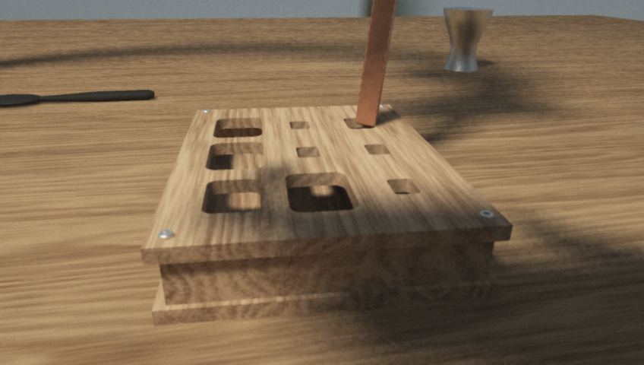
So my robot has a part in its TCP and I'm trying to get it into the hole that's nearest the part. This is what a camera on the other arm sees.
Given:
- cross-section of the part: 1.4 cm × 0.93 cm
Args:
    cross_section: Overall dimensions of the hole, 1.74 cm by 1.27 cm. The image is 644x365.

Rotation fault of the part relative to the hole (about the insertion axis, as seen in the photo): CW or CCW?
CW
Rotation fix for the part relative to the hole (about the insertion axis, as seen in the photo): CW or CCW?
CCW
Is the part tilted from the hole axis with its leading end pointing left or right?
left
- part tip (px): [366, 121]
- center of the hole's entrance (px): [358, 123]
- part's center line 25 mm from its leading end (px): [374, 69]
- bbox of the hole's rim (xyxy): [342, 117, 376, 129]
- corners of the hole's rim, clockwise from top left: [342, 118], [367, 117], [376, 128], [349, 129]
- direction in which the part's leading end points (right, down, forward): [-0.11, 0.88, 0.46]
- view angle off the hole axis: 73.2°
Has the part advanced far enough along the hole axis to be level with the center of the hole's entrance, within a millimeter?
yes
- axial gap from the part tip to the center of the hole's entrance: 0.8 mm
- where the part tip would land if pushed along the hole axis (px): [366, 122]
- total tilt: 6.5°
